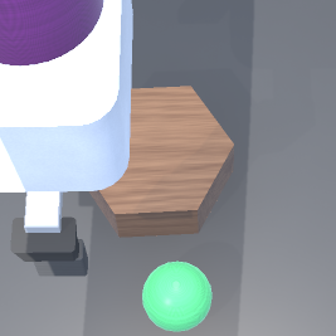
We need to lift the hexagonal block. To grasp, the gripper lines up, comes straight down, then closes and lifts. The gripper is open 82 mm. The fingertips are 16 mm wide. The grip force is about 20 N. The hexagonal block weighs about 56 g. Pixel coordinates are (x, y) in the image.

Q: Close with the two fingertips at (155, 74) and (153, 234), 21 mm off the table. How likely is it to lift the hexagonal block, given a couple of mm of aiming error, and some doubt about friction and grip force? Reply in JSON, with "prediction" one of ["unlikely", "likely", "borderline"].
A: {"prediction": "likely"}
